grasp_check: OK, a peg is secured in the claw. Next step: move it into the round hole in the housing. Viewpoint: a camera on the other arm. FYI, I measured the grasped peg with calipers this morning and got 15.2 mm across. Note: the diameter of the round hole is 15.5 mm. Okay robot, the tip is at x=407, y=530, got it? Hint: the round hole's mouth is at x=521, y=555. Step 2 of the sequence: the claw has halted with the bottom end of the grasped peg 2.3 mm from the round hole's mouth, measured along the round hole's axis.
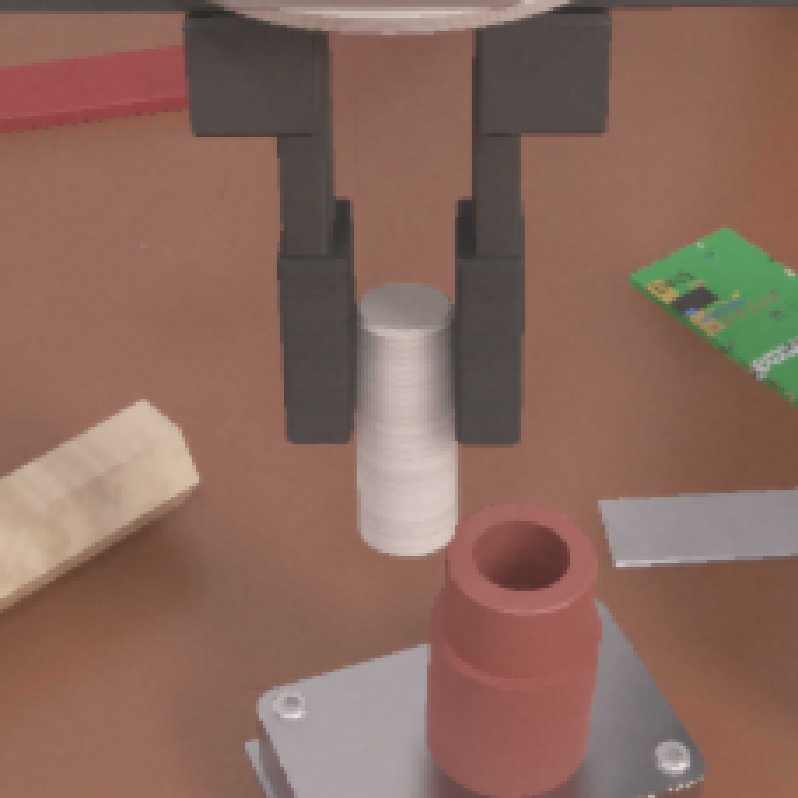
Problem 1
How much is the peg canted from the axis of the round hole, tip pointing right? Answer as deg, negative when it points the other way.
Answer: +3
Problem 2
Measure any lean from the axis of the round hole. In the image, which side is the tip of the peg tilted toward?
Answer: Right
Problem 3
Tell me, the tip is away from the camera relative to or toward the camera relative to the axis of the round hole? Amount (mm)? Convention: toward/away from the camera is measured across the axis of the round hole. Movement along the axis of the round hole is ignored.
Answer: 1.5 mm away
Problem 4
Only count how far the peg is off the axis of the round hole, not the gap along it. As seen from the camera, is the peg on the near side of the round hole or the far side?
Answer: far
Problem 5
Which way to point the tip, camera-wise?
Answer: Away from the camera.
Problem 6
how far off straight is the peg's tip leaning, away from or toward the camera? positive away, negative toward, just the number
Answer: -8°
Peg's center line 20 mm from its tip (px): x=405, y=426
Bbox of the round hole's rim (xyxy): [472, 520, 570, 591]
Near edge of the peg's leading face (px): x=404, y=557
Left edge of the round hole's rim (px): x=472, y=552
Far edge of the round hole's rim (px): x=522, y=520
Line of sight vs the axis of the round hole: 44°
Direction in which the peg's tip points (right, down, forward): [0.03, 0.83, 0.56]
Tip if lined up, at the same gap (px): x=522, y=545
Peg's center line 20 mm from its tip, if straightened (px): x=410, y=438
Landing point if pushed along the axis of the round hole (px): x=407, y=541
